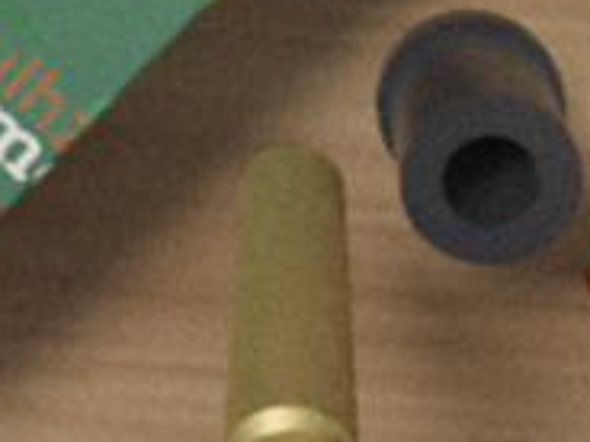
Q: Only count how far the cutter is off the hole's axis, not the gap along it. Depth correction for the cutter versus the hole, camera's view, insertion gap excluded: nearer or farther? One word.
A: farther
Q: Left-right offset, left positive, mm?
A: 23.1 mm
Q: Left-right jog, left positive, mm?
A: -23.1 mm
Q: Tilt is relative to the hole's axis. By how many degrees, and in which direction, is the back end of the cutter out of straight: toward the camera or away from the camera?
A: 9°, away from the camera
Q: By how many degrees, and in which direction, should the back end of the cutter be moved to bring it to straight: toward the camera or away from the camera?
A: 9°, toward the camera
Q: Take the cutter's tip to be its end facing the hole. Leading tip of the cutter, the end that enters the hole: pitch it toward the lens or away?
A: Away
